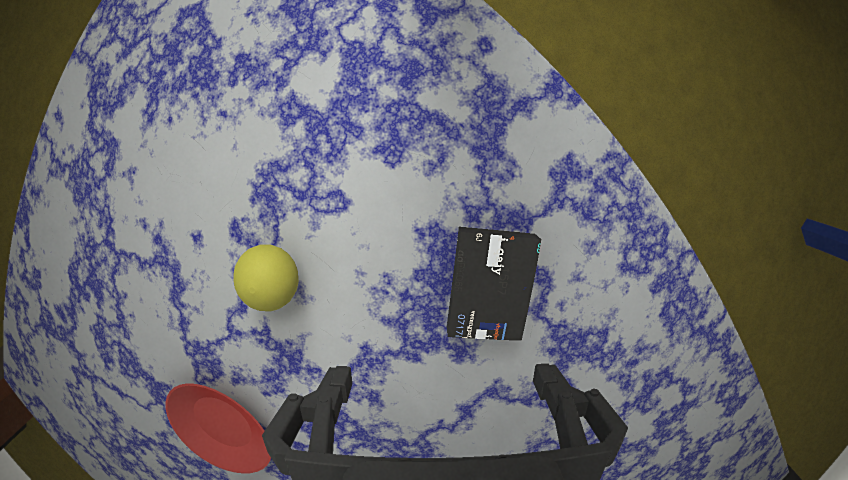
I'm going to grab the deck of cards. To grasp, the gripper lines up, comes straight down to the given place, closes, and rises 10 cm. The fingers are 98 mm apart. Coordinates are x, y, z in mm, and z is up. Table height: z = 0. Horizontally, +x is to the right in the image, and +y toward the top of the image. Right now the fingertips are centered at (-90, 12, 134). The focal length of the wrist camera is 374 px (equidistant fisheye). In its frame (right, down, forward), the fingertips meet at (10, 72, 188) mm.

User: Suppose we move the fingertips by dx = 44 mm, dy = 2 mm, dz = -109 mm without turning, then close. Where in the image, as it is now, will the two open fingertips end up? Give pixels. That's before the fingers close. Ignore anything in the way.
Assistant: (431, 293) and (551, 291)

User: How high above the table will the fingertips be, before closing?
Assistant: 25 mm

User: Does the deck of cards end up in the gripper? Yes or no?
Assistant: No
